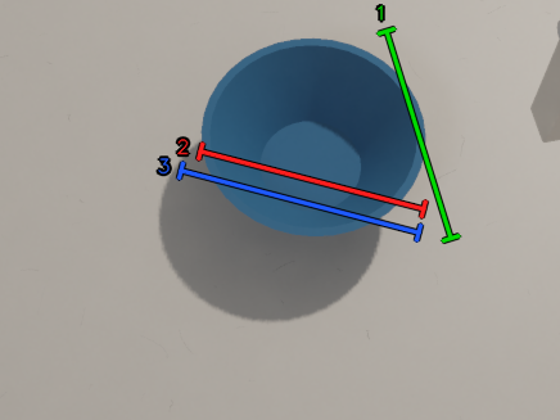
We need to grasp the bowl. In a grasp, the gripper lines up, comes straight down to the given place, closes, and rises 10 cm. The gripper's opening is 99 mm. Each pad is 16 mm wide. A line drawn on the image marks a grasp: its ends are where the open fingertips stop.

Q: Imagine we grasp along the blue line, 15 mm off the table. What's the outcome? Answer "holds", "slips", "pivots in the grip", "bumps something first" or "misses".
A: holds
